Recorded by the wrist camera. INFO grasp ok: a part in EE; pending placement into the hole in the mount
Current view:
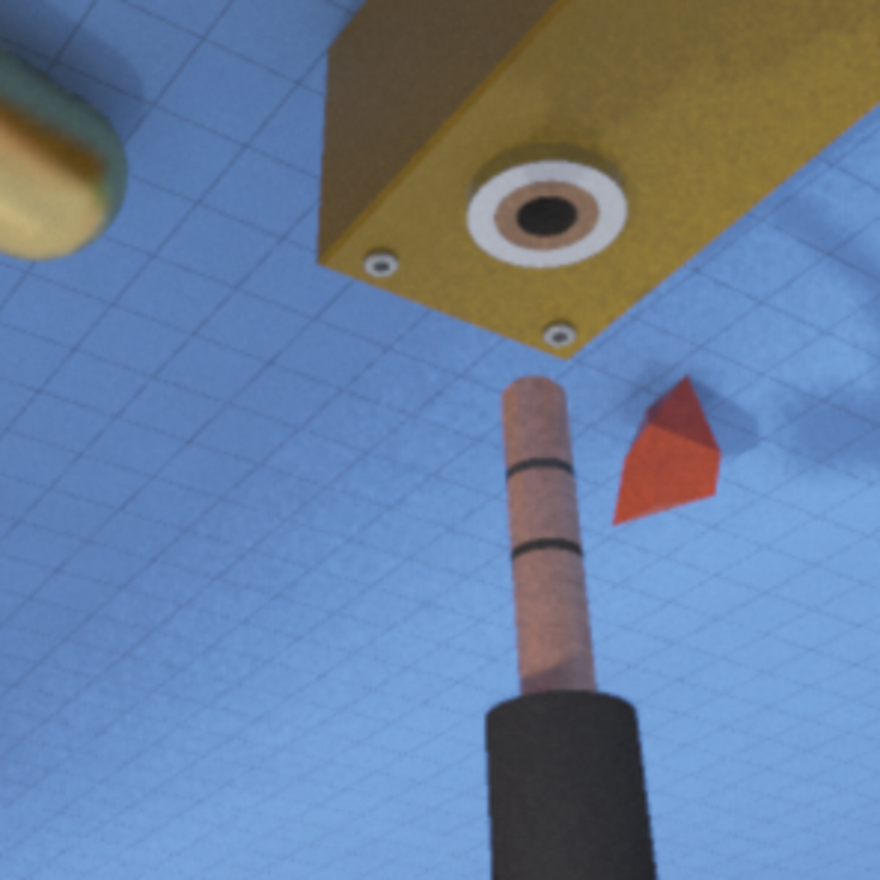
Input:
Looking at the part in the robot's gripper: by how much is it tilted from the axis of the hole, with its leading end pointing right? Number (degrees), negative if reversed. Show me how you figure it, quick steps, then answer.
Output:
Leading end at [532, 387]
30 mm back along its center line: [560, 717]
If it were straight, that would be at [562, 709]
The difference has a component of 3.0 px left
At about 12.57 px/mm, that's 3.0 / 12.57 = 0.2 mm
Its tail end leans asin(0.2 / 30) = 0° that way
=> 0

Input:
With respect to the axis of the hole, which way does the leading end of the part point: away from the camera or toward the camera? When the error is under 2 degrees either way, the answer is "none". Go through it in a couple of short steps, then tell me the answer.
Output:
Leading end at [532, 387]
30 mm back along its center line: [560, 717]
If it were straight, that would be at [562, 709]
The difference has a component of 8.0 px away from the camera
At about 5.06 px/mm, that's 8.0 / 5.06 = 1.6 mm
Its tail end leans asin(1.6 / 30) = 3° that way, so its leading end points toward the camera
=> Toward

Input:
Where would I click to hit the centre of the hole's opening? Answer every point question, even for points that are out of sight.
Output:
[546, 216]

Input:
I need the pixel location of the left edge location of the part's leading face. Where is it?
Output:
[509, 389]

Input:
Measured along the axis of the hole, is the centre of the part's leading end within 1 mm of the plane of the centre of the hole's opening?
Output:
No

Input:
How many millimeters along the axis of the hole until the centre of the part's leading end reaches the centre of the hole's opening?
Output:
21.3 mm

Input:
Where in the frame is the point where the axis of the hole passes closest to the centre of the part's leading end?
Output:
[566, 384]

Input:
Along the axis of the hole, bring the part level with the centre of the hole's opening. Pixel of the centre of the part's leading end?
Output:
[517, 219]
